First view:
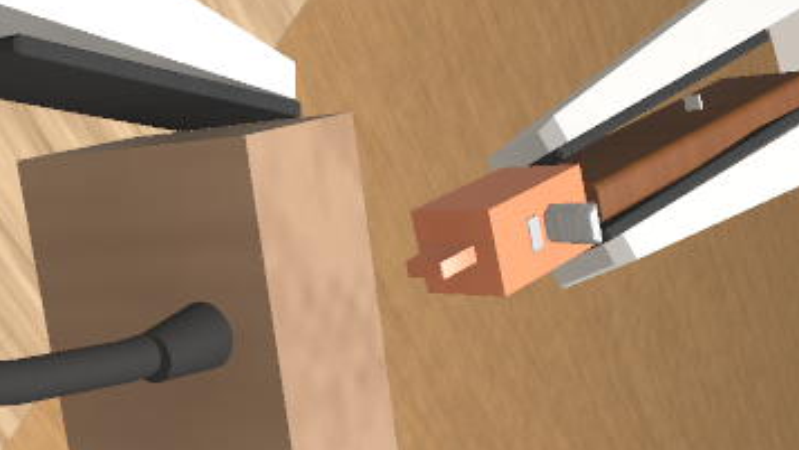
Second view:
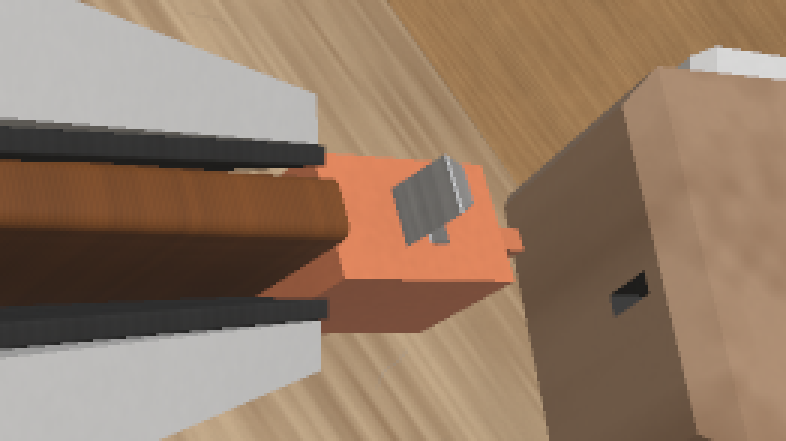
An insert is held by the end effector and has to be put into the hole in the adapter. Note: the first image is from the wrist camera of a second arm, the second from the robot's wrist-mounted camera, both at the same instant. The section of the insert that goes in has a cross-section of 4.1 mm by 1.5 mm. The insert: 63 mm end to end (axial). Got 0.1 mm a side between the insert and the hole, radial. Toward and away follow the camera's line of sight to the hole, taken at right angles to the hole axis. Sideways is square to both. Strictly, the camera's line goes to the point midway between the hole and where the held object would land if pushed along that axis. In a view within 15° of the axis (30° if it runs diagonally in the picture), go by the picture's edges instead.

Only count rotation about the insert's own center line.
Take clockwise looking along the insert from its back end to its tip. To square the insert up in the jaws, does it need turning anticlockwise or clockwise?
Clockwise
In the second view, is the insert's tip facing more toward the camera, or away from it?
Away
